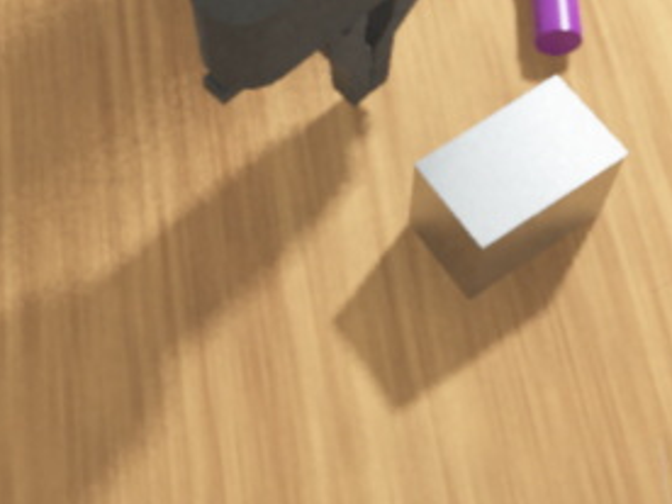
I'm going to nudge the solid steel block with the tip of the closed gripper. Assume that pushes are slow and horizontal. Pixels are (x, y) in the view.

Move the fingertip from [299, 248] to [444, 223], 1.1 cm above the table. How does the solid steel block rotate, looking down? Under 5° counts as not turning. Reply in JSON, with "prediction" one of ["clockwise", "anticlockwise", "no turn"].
{"prediction": "no turn"}
